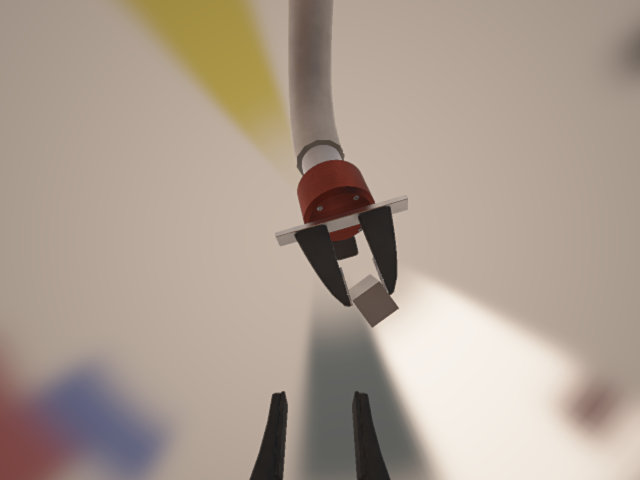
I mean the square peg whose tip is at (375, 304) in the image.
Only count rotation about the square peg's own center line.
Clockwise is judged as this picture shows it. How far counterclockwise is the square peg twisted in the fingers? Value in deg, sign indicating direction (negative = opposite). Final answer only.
20
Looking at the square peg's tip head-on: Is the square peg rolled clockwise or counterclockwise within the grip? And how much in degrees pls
20° counterclockwise
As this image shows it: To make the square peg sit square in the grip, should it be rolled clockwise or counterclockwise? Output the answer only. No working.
Clockwise
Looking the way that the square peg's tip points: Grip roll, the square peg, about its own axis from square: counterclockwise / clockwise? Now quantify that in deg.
20° clockwise
